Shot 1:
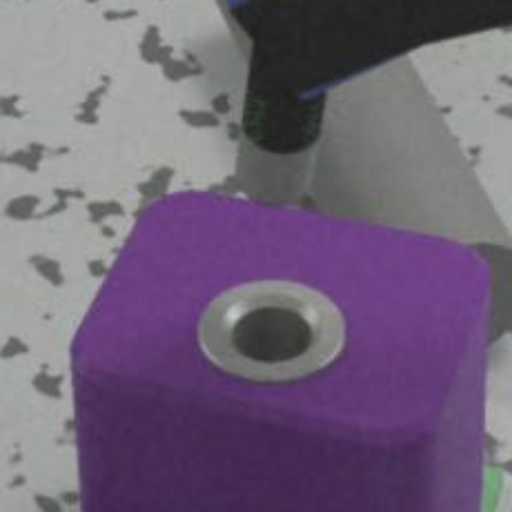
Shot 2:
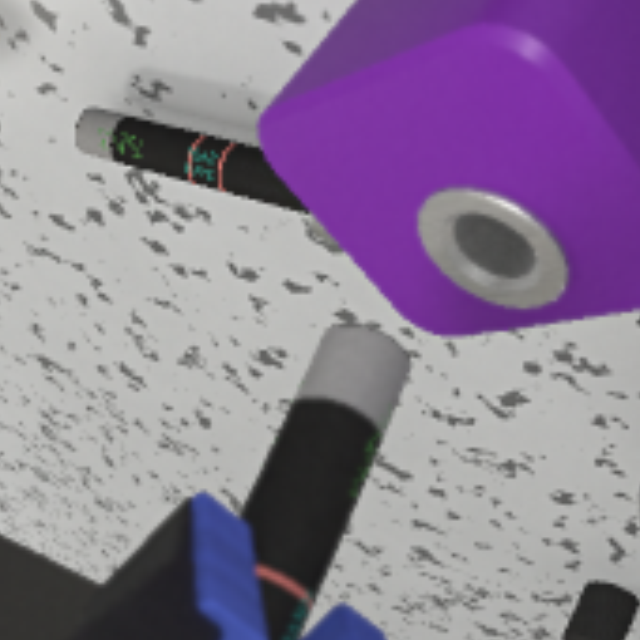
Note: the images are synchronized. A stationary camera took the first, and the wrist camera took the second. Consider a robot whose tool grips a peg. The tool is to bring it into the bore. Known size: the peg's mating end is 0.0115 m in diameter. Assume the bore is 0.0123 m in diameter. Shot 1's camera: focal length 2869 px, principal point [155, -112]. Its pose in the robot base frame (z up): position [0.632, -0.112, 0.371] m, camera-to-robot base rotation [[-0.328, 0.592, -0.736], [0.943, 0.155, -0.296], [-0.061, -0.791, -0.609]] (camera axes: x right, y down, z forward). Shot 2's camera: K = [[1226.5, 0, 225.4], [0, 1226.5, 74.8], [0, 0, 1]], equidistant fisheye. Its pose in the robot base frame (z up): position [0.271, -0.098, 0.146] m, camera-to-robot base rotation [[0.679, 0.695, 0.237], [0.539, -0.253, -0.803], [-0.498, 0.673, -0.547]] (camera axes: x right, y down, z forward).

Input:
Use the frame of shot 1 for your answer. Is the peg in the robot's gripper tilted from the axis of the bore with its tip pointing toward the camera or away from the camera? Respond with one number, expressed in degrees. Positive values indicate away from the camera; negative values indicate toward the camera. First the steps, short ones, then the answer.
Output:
Tip at [273, 176]
10 mm back along its center line: [280, 129]
If it were straight, that would be at [272, 122]
The difference has a component of 6.0 px toward the camera
At about 4.3 px/mm, that's 6.0 / 4.3 = 1.4 mm
Its rear end leans asin(1.4 / 10) = 8° that way, so its tip points away from the camera
Final answer: 8
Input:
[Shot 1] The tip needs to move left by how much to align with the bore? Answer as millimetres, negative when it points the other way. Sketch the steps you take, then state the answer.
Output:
Tip at [273, 176], bore at [271, 327]
Gap along the axis ≈ 23.6 mm
Pushed straight in, it lands at [275, 297]
Its miss has a component of 4.3 px right
Scale that way ≈ 6.65 px/mm
Offset = 4.3 / 6.65 = 0.6 mm
Final answer: 0.6
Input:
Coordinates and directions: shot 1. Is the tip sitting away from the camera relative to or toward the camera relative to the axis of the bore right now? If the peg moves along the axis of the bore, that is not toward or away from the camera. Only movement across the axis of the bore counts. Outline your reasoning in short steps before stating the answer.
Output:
Shot 1: tip at [273, 176], bore at [271, 327]
Shot 2: tip at [366, 353], bore at [489, 253]
Let g be the gap along the axis, d the offset away from shot 1's camera, and s the offset to the right in shot 1
s ≈ 0.6 mm
In shot 1 it looks 22.0 mm out along the axis: 0.74 g + 0.67 d = 22.0
In shot 2 it looks -6.3 mm across the axis (right is positive): -0.97 d + 0.24 s = -6.3
Solving: g = 23.7 mm, d = 6.6 mm
Final answer: away
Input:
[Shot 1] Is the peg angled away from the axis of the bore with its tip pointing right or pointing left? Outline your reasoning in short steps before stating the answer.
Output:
Tip at [273, 176]
10 mm back along its center line: [280, 129]
If it were straight, that would be at [272, 122]
The difference has a component of 8.1 px right
At about 6.91 px/mm, that's 8.1 / 6.91 = 1.2 mm
Its rear end leans asin(1.2 / 10) = 7° that way, so its tip points left
Final answer: left
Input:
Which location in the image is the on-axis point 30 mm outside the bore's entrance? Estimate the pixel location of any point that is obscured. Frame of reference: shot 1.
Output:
[268, 171]
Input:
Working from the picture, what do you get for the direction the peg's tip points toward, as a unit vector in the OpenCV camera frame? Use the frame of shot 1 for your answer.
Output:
[-0.08, 0.74, 0.66]
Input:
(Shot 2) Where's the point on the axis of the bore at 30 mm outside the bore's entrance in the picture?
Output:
[380, 427]
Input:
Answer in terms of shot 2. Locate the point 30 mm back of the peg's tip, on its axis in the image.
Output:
[274, 564]
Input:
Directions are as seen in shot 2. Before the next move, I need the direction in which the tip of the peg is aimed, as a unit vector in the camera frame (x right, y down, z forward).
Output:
[0.39, -0.64, 0.66]
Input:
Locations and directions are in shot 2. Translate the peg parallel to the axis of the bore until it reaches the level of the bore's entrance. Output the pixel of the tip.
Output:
[453, 220]
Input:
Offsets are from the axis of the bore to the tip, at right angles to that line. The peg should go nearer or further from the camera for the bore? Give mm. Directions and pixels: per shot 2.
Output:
Further, 2.0 mm.
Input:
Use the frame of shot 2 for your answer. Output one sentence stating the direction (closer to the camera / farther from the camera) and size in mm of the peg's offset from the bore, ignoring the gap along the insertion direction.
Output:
The peg is 2.0 mm closer to the camera.
